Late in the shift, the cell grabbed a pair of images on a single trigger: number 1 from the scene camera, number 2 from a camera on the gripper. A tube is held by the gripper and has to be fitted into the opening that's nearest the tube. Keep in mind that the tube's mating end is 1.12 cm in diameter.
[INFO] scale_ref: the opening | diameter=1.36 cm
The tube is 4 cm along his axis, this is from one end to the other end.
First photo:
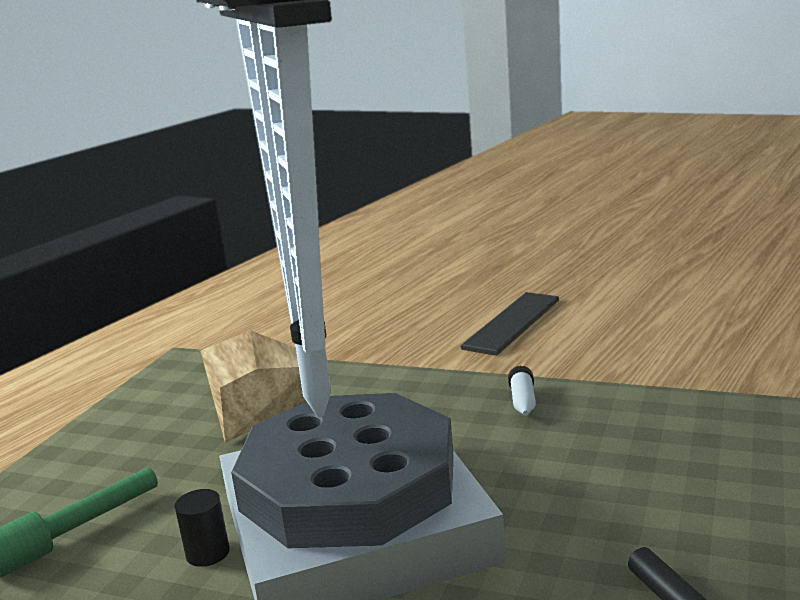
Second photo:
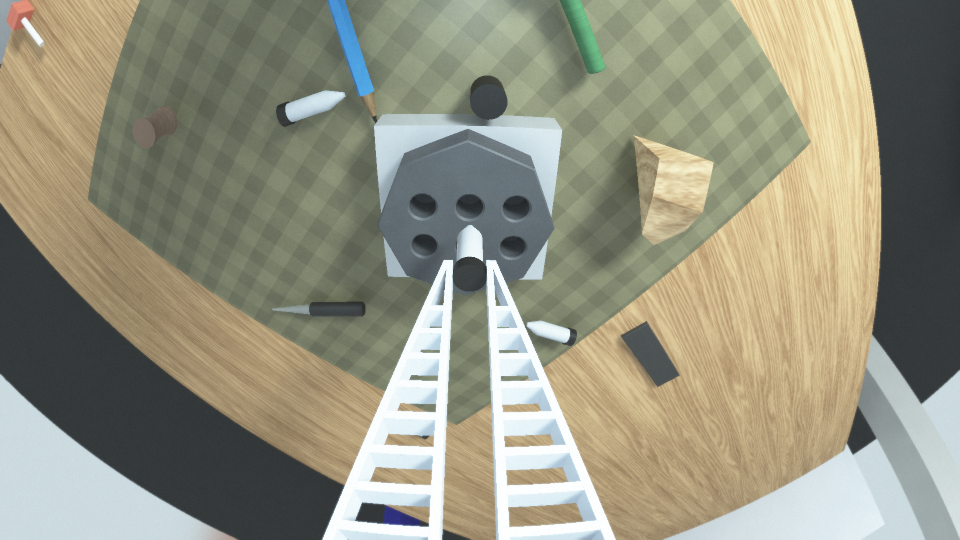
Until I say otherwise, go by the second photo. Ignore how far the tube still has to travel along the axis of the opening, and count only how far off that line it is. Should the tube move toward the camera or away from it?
toward
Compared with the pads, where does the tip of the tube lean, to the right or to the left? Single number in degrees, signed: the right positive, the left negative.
0
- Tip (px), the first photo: (320, 415)
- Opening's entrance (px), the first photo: (317, 447)
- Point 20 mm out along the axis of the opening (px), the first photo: (310, 403)
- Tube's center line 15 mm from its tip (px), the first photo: (315, 382)
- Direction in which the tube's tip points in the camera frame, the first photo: [0.09, 0.93, 0.37]
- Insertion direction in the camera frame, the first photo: [0.09, 0.93, 0.37]
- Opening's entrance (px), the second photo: (469, 207)
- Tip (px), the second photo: (469, 227)
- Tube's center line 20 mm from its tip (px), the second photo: (469, 250)
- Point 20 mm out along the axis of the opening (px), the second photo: (469, 228)
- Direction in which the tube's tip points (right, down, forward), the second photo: [-0.01, -0.56, 0.83]
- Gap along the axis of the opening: 13.5 mm
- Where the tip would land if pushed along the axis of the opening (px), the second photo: (470, 213)
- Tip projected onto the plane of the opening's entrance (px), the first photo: (324, 445)
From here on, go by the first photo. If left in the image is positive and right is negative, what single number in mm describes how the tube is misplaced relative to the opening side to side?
-3.1 mm
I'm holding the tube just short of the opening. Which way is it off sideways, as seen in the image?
Right.
